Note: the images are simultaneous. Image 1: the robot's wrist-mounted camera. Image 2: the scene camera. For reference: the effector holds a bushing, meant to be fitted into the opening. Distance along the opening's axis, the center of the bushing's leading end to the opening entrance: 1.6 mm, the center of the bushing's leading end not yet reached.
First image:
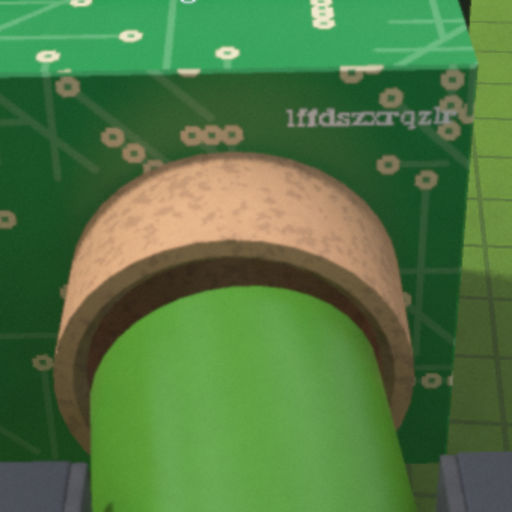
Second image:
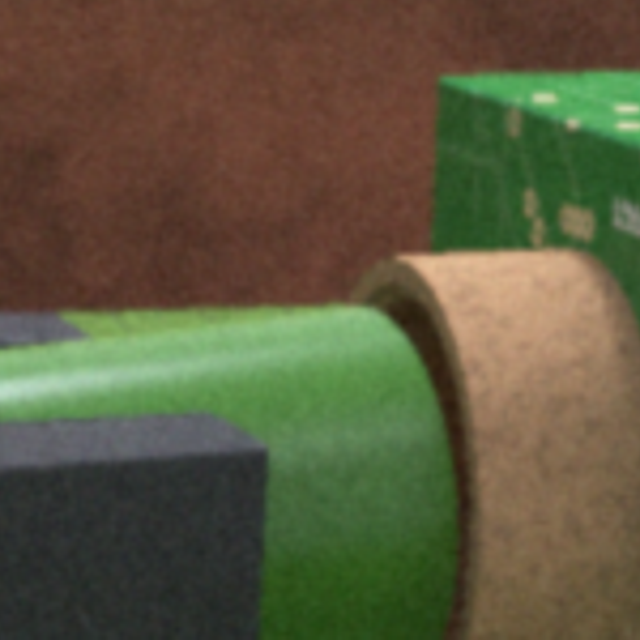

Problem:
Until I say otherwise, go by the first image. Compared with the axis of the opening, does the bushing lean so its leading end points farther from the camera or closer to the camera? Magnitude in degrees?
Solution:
closer, 2 degrees
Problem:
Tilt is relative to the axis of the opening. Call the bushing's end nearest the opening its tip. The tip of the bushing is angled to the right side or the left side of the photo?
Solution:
It is angled to the left side.
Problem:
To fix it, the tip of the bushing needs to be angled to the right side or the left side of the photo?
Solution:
It needs to be angled to the right side.
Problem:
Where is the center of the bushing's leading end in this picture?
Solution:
(236, 395)
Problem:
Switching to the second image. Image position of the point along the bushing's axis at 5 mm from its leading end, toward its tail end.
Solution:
(299, 508)
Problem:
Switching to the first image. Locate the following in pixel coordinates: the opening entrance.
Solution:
(234, 383)
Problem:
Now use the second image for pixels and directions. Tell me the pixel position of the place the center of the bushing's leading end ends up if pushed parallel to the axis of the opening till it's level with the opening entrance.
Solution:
(396, 495)
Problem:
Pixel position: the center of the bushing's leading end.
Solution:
(372, 497)
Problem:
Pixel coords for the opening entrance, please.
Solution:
(395, 497)
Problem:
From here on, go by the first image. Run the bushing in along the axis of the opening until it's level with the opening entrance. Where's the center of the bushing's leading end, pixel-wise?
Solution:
(236, 382)
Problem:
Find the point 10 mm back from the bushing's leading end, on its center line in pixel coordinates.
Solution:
(249, 493)
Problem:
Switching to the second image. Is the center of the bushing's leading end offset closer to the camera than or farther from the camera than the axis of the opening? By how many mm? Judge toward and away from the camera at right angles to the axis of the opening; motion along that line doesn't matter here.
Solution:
0 mm
